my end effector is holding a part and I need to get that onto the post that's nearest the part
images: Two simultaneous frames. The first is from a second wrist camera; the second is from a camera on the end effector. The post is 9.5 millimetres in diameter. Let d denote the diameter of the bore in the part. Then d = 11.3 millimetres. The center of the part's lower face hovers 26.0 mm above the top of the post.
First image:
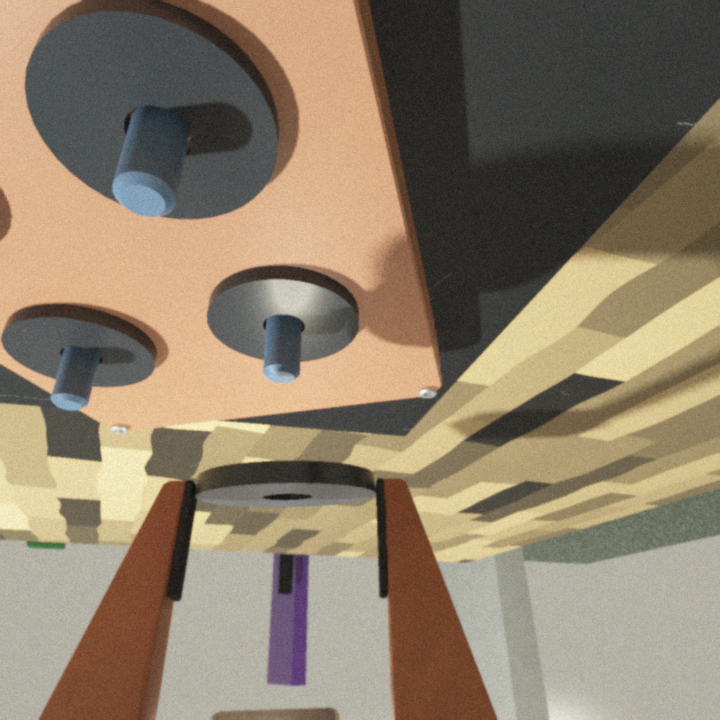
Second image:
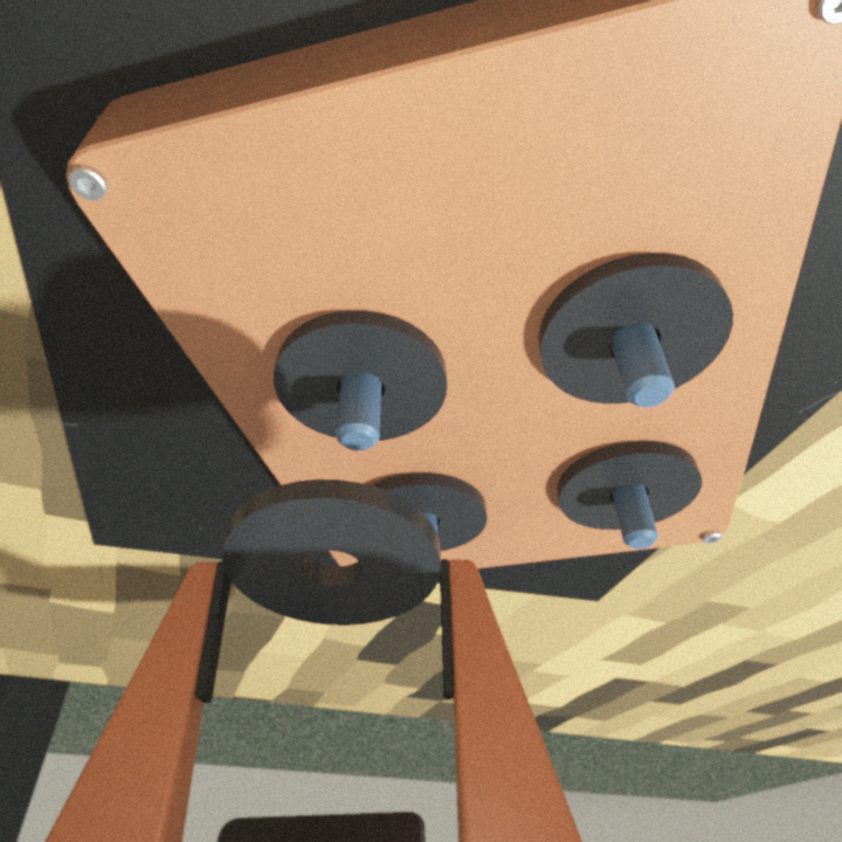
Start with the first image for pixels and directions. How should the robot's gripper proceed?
Swing the part's rear end 8° nearer to the camera, pivoting on its leading end. Move the part 2.8 mm to the left. Then guide it straight on.
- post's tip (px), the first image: [281, 377]
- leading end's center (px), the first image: [287, 477]
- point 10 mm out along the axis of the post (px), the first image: [279, 413]
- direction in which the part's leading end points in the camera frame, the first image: [-0.03, -0.93, 0.37]
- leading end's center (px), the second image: [335, 549]
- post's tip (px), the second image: [357, 441]
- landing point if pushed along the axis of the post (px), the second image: [344, 442]
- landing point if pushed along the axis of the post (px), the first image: [292, 377]
